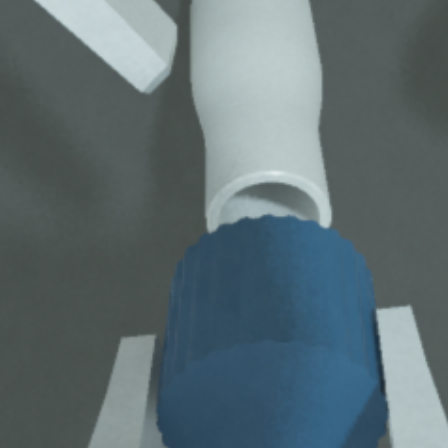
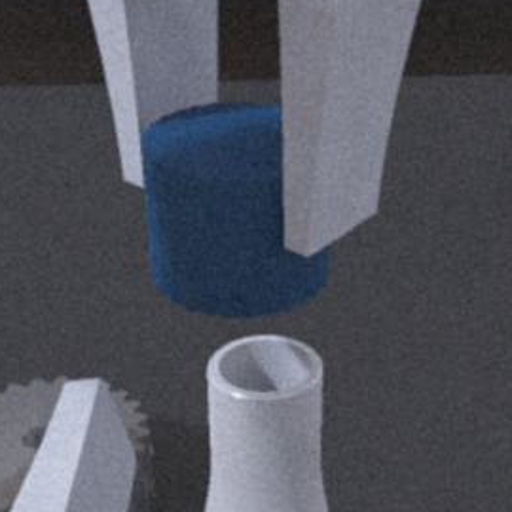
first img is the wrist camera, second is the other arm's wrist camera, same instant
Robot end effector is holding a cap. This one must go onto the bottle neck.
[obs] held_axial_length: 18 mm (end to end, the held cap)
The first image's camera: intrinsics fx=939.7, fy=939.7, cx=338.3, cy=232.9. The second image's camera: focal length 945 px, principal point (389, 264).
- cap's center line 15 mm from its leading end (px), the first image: (273, 396)
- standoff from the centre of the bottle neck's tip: 17.3 mm
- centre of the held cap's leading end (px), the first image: (272, 293)
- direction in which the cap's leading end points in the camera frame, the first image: [-0.06, -0.63, 0.77]
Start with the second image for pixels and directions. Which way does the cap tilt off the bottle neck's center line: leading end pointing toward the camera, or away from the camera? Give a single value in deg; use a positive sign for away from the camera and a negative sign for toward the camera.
4
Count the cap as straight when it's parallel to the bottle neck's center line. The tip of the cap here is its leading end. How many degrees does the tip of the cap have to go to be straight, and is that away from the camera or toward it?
4°, toward the camera
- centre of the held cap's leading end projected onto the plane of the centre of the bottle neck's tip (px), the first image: (264, 195)
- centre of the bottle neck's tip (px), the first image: (269, 221)
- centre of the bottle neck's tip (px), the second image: (265, 364)
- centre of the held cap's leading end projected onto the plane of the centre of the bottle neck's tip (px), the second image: (244, 379)
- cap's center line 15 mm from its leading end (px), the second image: (240, 162)
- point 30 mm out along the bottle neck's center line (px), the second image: (263, 166)
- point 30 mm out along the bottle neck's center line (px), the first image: (286, 409)
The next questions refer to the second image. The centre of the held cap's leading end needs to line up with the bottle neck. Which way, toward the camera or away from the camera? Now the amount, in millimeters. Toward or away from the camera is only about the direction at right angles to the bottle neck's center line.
away, 3.4 mm
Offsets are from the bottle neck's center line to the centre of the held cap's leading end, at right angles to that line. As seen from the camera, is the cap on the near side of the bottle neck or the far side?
near
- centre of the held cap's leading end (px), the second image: (242, 268)
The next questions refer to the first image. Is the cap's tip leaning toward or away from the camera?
It's leaning away from the camera.
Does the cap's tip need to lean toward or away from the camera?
It needs to lean toward the camera.
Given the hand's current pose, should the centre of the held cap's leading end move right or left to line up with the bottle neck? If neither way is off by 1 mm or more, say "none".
none
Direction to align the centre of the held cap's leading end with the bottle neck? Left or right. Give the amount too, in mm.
right, 0.4 mm
